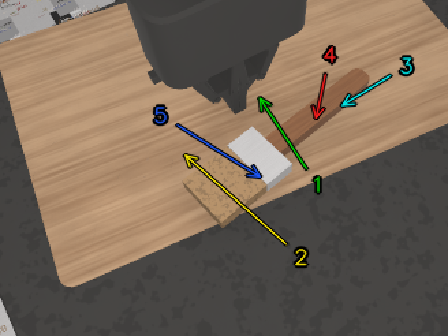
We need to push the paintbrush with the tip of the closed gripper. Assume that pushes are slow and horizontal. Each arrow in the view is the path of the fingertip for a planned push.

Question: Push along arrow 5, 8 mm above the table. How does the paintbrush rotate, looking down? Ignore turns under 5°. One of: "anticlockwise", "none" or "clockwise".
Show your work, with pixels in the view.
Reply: The push goes from (177, 125) to (259, 176).
In the view, it goes mostly right.
The center of mass is at (272, 148).
The push's line passes below the center of mass.
Pushing right, below the center of mass, turns it counterclockwise.
Answer: anticlockwise
